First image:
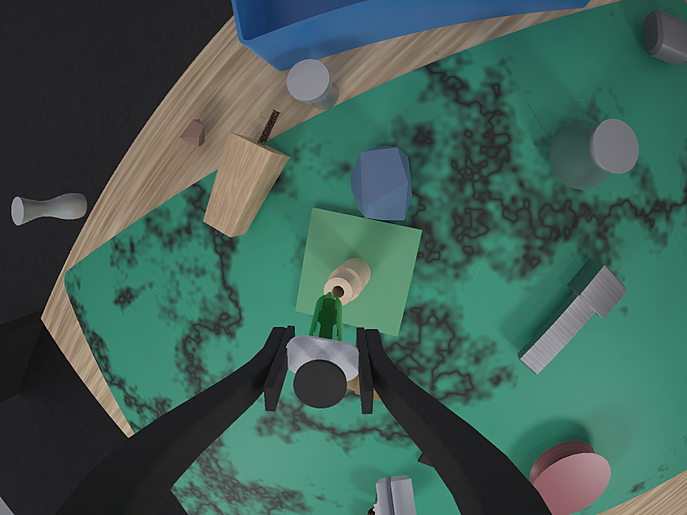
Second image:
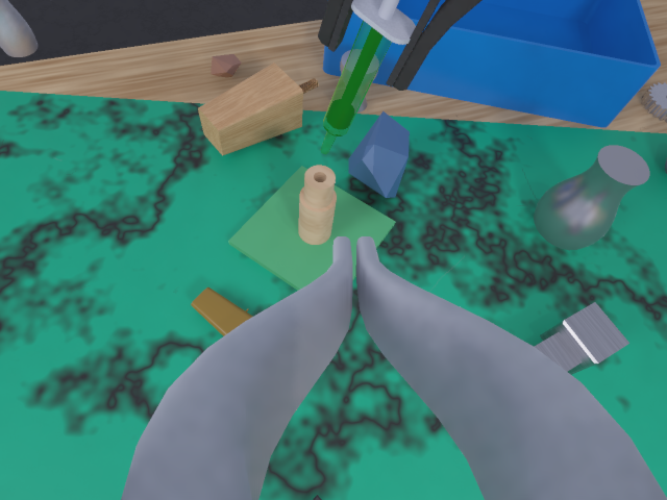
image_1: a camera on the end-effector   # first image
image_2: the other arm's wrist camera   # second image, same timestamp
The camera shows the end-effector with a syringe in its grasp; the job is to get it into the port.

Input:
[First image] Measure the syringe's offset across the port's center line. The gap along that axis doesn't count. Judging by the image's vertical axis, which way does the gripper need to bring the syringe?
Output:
Down
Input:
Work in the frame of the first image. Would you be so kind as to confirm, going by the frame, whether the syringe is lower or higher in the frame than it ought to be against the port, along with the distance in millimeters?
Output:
Higher, 2 mm
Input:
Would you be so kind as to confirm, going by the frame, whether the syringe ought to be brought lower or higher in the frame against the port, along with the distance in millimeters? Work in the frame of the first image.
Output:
Lower, 2 mm
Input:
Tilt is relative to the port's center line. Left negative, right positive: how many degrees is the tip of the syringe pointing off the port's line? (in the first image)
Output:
-12°
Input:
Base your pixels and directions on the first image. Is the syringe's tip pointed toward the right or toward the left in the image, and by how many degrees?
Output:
Toward the left, 12°
